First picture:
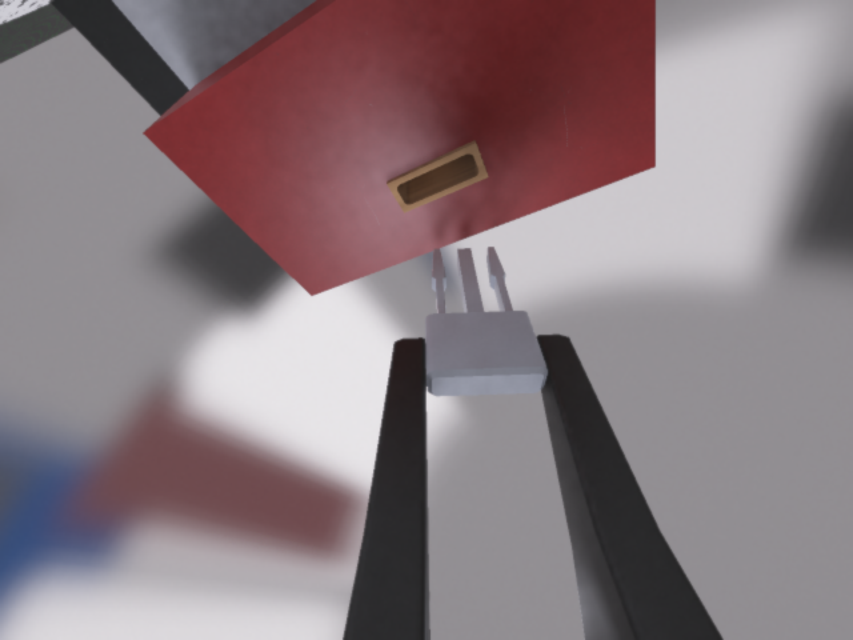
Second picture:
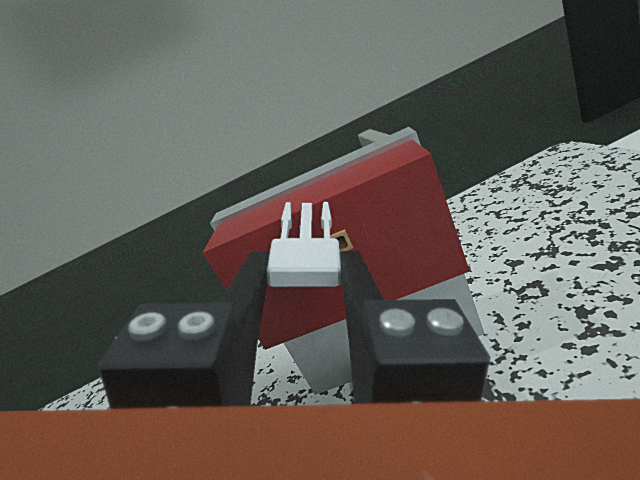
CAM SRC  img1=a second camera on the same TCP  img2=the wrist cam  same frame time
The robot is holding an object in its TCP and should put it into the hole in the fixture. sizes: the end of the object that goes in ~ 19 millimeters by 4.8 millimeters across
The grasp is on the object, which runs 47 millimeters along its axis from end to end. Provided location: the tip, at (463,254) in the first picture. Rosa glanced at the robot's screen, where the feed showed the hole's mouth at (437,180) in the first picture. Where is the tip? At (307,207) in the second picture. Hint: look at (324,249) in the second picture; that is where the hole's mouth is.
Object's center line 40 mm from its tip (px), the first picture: (482,359)
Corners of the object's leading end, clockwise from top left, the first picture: (433,248), (494,246), (492,260), (433,262)
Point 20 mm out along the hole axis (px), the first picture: (439,229)
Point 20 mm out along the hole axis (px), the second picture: (326,272)
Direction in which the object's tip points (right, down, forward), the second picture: [-0.01, -0.53, 0.85]
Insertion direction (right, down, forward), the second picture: [-0.03, -0.41, 0.91]
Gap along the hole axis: 3 mm
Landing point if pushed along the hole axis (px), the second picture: (307,204)
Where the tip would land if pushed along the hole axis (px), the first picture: (462,247)

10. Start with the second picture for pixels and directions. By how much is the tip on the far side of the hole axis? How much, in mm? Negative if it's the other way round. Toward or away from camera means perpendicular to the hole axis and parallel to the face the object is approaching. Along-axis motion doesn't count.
-21

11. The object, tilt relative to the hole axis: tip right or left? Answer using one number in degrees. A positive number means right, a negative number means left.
1

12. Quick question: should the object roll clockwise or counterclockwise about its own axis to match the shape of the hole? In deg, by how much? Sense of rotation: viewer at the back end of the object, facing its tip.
Counterclockwise, 24 degrees

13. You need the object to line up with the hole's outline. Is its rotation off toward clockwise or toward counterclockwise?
It's off toward clockwise.

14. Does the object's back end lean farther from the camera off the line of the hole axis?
Yes

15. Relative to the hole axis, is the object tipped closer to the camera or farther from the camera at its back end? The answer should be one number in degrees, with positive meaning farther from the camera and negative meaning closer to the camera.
8

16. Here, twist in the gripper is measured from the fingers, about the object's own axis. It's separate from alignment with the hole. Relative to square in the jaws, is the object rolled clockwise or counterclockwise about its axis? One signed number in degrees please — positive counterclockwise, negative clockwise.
0

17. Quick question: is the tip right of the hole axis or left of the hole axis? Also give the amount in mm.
Left, 7 mm

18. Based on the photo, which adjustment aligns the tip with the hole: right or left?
Right
